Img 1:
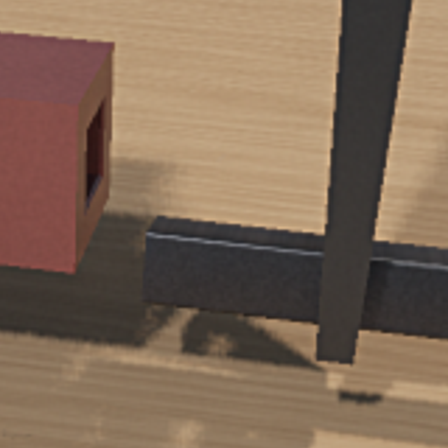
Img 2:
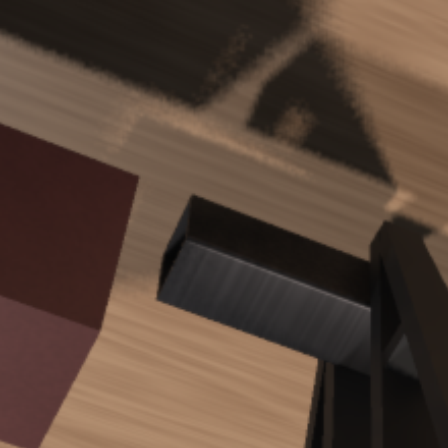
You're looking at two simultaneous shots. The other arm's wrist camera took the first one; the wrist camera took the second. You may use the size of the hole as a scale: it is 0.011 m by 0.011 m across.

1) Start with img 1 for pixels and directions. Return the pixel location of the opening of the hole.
(95, 154)

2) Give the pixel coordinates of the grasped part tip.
(149, 258)

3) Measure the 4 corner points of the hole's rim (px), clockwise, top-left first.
(104, 100), (102, 175), (85, 210), (87, 132)

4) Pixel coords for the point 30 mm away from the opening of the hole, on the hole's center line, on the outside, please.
(325, 179)

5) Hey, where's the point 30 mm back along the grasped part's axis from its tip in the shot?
(374, 284)

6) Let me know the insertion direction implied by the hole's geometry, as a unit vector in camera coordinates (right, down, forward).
[-0.98, -0.11, 0.14]

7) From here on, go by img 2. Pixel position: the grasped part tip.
(174, 246)

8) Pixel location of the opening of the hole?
(88, 314)

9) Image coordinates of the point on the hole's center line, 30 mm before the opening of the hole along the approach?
(335, 402)

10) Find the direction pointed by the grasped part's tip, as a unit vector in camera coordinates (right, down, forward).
[-0.91, -0.34, -0.23]

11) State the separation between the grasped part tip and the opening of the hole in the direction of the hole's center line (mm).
8 mm

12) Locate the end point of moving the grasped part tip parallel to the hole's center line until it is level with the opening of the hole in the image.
(111, 223)

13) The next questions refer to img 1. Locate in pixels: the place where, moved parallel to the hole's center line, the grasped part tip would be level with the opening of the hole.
(92, 251)

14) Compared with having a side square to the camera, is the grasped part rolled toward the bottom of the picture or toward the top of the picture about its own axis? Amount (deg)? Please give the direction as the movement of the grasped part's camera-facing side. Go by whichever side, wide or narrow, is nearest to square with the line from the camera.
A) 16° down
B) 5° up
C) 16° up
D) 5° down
A

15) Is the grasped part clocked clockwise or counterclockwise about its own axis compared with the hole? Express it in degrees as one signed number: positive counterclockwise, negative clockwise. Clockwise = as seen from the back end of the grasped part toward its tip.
-13

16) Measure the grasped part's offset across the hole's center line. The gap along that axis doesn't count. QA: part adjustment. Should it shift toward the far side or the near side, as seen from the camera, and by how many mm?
Near side, 7 mm

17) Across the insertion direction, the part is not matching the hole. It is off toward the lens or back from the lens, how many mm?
Back from the lens, 7 mm.

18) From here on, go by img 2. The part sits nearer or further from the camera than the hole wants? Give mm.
Further, 10 mm.

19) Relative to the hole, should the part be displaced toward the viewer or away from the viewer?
Toward the viewer
